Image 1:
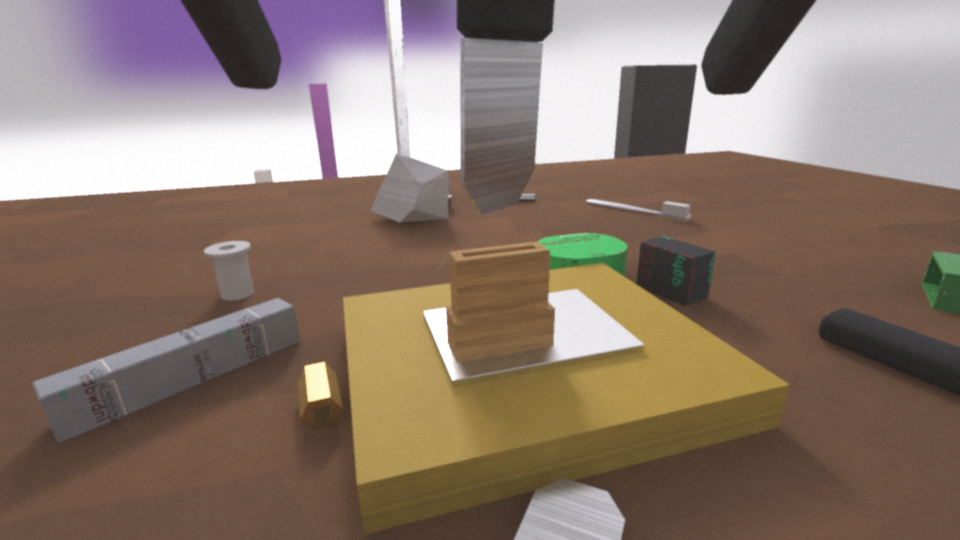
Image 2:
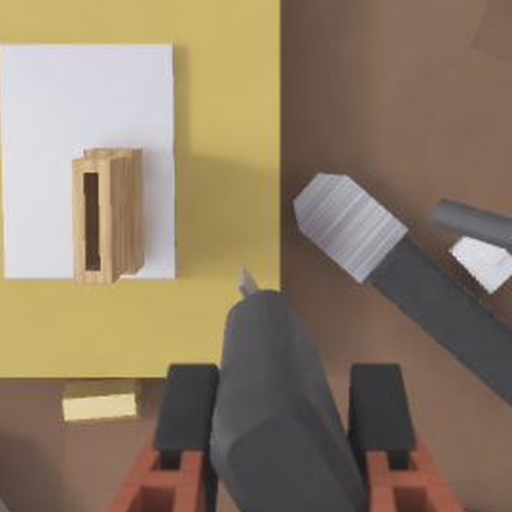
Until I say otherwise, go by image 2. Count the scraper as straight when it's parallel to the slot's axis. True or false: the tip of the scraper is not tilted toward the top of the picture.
True

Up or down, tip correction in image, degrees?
Up 2°

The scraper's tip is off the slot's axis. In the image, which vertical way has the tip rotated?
Down

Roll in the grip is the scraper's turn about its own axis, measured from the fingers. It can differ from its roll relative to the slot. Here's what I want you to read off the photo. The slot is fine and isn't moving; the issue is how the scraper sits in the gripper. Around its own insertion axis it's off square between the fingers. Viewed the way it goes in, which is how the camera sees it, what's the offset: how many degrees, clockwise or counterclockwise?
30 degrees counterclockwise

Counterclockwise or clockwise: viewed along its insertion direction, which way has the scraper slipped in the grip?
It has slipped counterclockwise in the grip.

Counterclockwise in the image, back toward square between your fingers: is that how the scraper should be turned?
No

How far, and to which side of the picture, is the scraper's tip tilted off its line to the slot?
3° to the left

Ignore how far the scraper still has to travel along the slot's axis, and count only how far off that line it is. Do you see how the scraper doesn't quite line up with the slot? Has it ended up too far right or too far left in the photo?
It's ended up too far right.

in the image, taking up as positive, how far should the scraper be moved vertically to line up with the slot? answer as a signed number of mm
+17.0 mm

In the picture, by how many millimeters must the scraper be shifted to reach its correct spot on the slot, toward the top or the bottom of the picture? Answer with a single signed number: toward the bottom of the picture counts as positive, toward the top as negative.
-17.0 mm

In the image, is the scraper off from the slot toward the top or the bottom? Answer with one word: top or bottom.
bottom

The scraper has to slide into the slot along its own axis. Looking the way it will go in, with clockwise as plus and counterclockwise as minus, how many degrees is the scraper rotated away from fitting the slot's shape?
-30°

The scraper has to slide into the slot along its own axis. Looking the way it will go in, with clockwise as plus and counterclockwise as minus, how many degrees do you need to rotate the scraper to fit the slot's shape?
+30°
